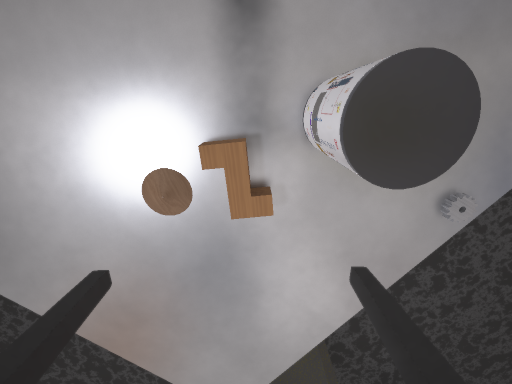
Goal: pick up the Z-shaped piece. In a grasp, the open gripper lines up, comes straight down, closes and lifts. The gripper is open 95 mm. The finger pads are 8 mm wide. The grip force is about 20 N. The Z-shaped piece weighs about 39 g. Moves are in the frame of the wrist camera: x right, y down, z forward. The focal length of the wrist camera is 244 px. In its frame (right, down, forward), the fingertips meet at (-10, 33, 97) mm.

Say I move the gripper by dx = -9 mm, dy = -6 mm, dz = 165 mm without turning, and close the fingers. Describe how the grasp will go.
The fingers miss it, and close on air.

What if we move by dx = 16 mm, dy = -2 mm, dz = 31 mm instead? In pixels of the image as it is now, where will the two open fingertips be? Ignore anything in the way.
(175, 252) and (356, 249)

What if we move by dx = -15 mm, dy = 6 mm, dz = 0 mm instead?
(73, 292) and (313, 288)

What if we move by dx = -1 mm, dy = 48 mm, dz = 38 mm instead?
(149, 339) and (321, 336)

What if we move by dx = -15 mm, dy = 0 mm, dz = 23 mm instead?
(108, 260) and (301, 257)

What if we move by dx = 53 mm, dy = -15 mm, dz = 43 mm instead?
(248, 223) and (413, 222)

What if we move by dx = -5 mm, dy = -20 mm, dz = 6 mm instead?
(107, 223) and (332, 221)

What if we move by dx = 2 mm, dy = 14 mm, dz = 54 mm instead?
(166, 269) and (320, 267)

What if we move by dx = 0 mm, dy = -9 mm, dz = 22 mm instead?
(137, 241) and (332, 239)
